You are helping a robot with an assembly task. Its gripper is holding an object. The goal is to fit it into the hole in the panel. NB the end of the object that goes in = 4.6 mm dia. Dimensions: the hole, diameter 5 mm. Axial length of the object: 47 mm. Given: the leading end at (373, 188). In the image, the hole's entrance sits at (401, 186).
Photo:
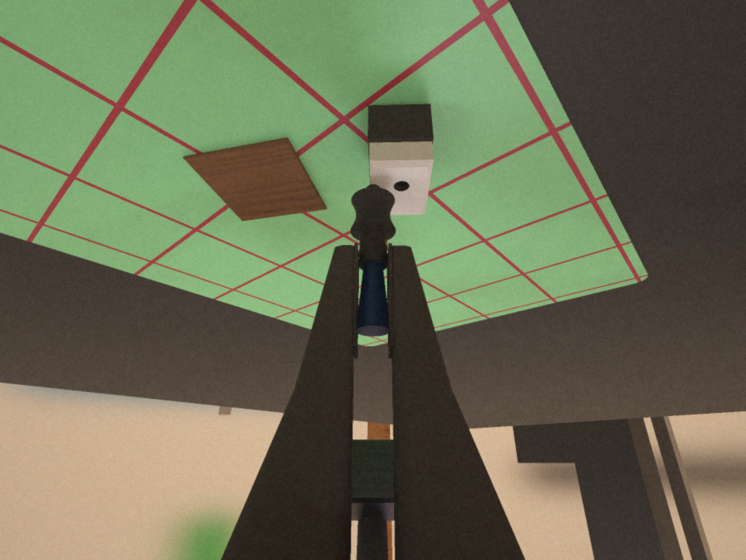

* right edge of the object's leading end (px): (380, 188)
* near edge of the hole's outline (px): (401, 181)
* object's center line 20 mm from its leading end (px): (373, 243)
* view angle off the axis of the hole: 51°
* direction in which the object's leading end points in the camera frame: [0.00, -0.90, 0.43]
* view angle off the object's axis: 51°

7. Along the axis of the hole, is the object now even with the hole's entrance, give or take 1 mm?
yes
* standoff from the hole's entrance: 0 mm
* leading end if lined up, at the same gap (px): (401, 186)
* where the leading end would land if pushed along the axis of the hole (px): (373, 188)
